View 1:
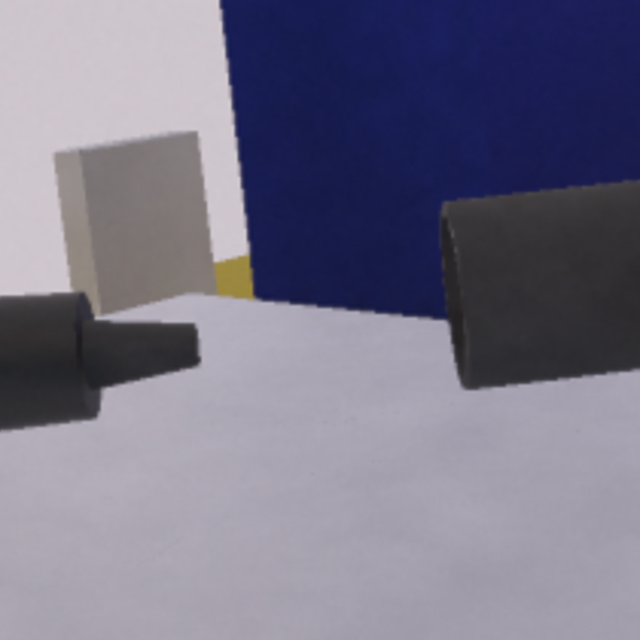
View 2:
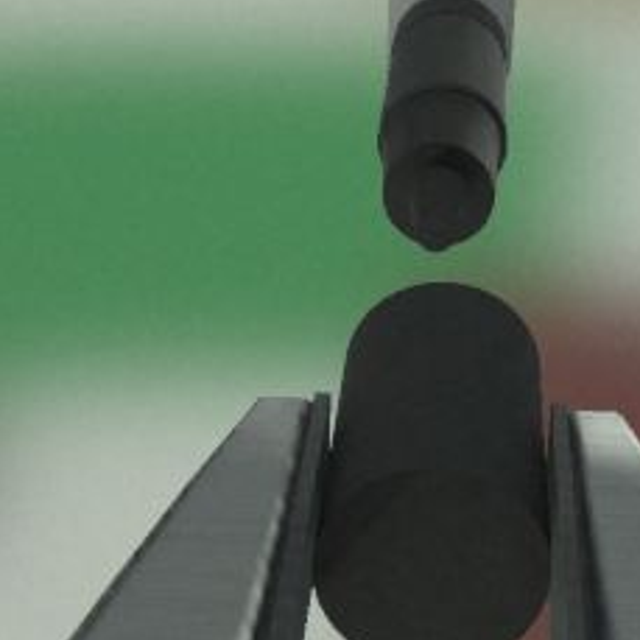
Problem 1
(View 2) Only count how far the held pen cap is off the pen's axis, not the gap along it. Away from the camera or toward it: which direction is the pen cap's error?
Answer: Away from the camera.

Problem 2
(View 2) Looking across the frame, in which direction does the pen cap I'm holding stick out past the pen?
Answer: To the right.

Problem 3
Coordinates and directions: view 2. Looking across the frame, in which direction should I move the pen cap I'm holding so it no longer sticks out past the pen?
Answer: To the left.

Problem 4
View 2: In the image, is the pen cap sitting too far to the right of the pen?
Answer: Yes
